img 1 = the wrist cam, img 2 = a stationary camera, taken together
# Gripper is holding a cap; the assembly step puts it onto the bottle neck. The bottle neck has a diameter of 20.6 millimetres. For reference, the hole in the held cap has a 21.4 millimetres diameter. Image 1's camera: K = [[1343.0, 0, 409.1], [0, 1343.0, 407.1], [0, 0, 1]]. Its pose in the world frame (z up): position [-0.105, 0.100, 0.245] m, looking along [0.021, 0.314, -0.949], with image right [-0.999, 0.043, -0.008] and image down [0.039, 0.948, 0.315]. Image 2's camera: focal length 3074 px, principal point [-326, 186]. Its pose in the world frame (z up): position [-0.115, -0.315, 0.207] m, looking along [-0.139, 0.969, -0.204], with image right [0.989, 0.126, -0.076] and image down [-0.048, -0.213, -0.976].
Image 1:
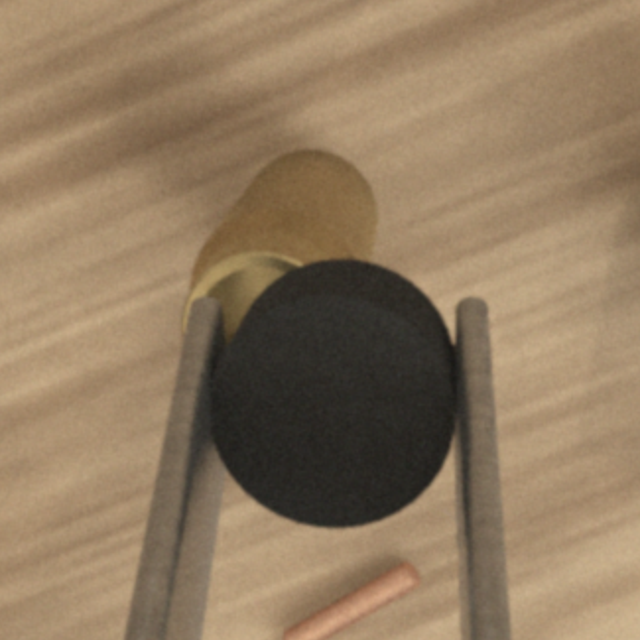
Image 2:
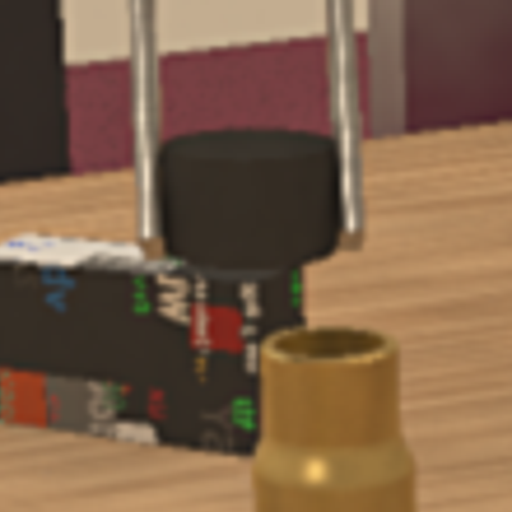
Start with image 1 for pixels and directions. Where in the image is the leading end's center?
[344, 367]

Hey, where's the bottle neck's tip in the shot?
[261, 332]

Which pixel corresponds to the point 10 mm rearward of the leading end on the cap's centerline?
[337, 395]

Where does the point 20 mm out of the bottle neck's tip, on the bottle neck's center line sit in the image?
[241, 378]

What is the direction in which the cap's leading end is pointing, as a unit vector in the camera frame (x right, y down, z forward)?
[0.04, -0.33, 0.94]

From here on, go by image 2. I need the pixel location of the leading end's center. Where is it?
[250, 251]

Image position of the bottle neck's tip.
[329, 343]

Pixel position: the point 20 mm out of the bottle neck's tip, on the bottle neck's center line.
[325, 214]

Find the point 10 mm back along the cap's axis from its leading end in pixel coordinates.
[249, 186]

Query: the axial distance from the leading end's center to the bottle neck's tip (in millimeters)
14.6

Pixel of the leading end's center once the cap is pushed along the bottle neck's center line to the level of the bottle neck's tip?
[253, 344]

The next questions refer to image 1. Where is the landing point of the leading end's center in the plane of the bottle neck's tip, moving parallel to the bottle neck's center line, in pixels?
[350, 334]

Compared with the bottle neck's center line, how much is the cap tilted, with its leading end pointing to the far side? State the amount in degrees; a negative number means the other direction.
-2
